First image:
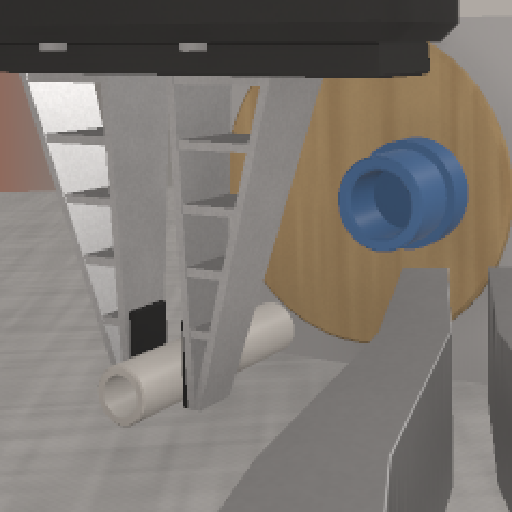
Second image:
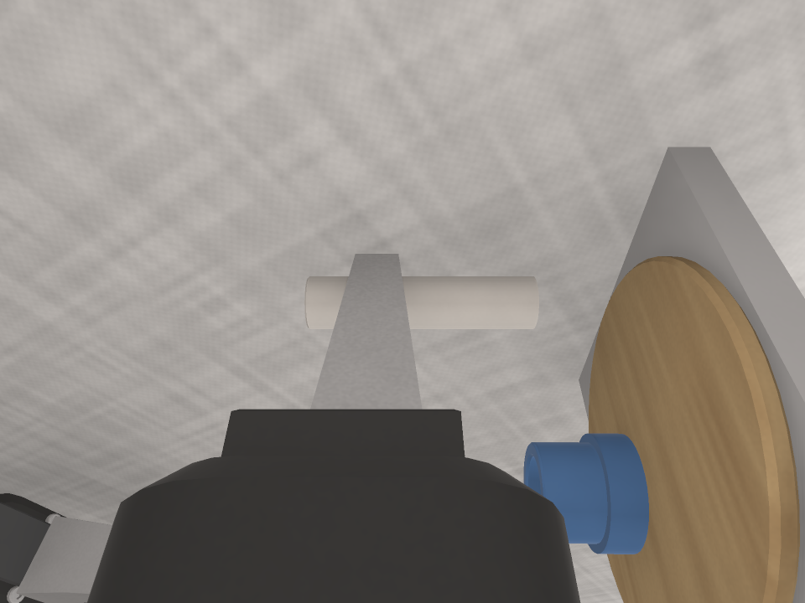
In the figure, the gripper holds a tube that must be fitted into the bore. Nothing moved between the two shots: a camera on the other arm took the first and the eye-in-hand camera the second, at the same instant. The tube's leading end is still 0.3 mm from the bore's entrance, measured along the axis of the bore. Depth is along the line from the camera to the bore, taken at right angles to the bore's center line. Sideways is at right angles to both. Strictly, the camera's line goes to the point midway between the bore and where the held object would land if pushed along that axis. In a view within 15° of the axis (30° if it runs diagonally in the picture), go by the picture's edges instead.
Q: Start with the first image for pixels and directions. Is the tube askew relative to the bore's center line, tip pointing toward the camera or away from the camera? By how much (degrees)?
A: 0°

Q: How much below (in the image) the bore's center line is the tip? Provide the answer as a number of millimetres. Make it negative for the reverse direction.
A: +15.8

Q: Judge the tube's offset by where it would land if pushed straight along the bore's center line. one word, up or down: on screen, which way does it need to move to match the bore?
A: up

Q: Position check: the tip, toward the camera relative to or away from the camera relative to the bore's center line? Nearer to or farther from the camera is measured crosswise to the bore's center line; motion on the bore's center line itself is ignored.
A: away

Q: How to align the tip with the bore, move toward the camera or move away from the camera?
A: toward
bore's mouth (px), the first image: (378, 204)
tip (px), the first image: (272, 326)
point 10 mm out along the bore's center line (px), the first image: (356, 212)
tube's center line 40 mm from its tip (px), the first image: (155, 380)
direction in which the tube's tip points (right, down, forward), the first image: [0.43, -0.07, 0.90]
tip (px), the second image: (532, 302)
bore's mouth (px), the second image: (532, 491)
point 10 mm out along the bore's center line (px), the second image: (487, 490)
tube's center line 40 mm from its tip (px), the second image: (351, 302)
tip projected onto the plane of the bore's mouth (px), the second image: (533, 302)
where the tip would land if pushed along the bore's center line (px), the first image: (273, 326)

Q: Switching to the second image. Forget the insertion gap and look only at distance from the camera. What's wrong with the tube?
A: Too close to the camera.
